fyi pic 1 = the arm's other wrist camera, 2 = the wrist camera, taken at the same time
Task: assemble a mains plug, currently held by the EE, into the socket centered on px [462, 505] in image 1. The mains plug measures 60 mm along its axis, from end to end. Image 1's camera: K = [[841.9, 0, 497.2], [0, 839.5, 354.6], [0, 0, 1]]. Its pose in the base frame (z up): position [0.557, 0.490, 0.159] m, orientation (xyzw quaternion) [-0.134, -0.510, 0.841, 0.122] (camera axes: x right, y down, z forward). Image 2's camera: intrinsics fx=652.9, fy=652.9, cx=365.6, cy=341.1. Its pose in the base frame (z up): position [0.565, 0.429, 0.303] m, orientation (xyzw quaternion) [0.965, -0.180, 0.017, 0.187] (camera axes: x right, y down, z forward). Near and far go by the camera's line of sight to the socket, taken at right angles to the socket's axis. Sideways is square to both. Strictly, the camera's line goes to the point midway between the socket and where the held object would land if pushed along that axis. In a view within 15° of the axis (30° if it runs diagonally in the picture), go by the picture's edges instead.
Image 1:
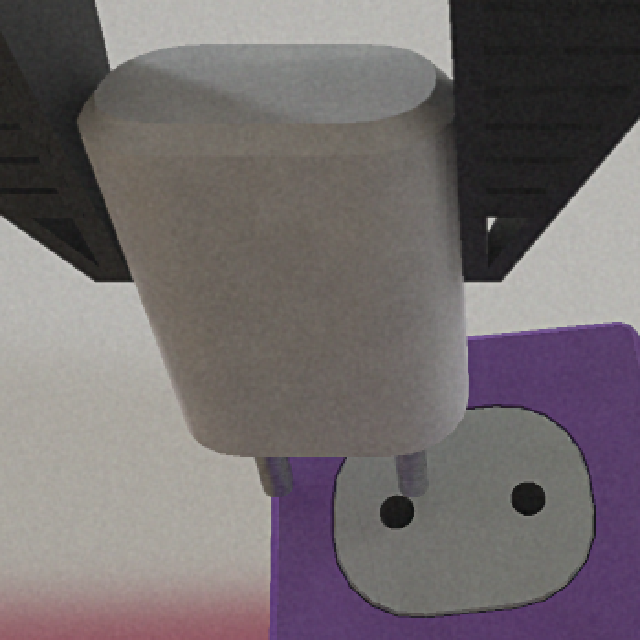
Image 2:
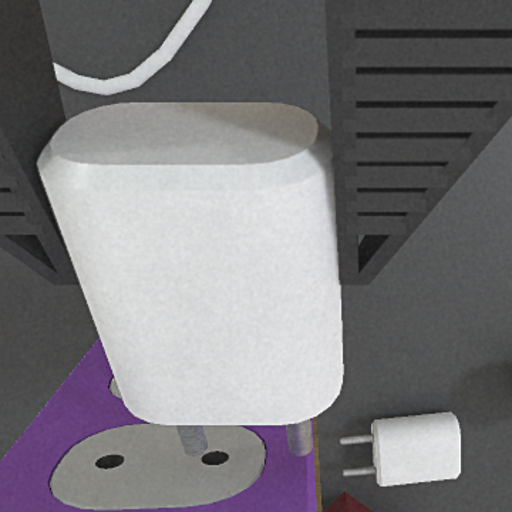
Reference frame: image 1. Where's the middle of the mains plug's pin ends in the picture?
[346, 487]
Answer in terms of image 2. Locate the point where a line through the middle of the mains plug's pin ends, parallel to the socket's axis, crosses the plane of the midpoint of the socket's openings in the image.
[249, 465]
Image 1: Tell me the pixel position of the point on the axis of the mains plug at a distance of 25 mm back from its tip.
[321, 357]
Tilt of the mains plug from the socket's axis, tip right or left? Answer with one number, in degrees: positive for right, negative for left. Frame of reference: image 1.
-10
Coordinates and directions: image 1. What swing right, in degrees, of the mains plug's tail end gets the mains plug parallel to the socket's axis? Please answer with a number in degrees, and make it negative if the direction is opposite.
-10
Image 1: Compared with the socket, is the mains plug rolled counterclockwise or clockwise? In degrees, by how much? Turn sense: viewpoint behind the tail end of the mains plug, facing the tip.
6° clockwise
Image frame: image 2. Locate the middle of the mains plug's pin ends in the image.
[248, 448]
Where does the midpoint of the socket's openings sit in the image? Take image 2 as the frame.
[163, 459]
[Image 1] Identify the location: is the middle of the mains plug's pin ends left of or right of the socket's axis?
left
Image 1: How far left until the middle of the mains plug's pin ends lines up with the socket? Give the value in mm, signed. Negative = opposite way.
-14.2
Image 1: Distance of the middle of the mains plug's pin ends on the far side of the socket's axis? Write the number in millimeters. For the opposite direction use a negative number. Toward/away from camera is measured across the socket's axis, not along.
8.1
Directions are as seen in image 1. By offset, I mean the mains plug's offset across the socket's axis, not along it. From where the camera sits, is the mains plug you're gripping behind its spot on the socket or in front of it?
Behind
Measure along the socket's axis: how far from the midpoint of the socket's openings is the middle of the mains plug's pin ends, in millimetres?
3.7 mm
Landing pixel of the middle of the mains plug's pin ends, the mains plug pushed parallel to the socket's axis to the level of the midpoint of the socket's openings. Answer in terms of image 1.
[351, 495]
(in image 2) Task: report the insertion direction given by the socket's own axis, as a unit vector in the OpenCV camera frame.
[-0.02, 0.93, 0.36]
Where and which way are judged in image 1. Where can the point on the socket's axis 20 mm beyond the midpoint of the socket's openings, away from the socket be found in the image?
[453, 459]
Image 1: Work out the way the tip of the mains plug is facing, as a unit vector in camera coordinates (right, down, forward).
[0.00, 0.74, 0.67]
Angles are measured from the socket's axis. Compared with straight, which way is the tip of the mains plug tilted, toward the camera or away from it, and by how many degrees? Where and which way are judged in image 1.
Toward the camera, 19°
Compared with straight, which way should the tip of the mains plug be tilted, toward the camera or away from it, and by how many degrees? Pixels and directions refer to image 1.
Away from the camera, 19°
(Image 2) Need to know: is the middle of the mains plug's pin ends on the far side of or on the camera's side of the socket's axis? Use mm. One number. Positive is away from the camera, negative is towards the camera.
-5.8
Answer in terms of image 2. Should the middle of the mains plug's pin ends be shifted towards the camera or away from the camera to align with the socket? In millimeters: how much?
5.8 mm away
